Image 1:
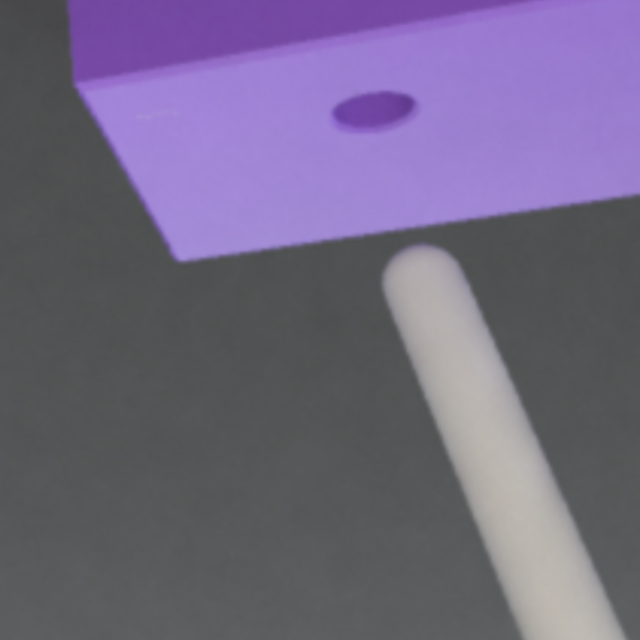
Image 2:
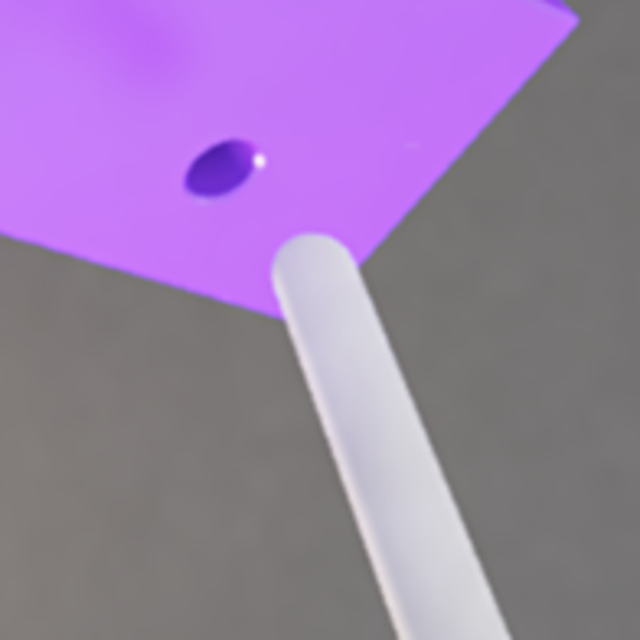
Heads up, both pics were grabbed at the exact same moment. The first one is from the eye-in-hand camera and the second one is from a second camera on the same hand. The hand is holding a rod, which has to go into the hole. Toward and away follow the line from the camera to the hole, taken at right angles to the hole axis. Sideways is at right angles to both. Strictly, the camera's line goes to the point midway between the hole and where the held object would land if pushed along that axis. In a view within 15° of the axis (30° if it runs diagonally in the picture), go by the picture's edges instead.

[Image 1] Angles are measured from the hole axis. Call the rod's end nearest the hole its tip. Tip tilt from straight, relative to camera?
8° away from the camera.
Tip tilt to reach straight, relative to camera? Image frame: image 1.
8° toward the camera.
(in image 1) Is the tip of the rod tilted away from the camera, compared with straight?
Yes
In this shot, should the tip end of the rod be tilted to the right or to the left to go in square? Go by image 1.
It should be tilted to the right.
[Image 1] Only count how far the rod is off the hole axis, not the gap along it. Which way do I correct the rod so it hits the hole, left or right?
left
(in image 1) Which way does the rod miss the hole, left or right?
right
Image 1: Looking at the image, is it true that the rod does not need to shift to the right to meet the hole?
Yes
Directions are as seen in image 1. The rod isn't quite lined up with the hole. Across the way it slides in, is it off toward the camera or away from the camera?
away
